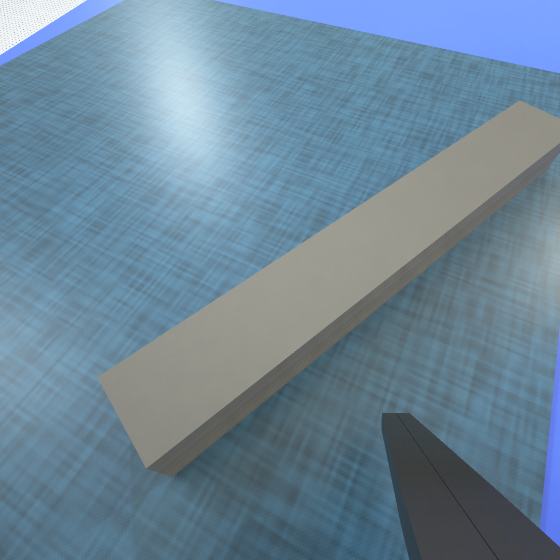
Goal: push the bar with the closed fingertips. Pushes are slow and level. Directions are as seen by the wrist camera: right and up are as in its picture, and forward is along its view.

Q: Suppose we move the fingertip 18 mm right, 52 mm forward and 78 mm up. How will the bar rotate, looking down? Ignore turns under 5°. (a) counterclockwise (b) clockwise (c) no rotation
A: c
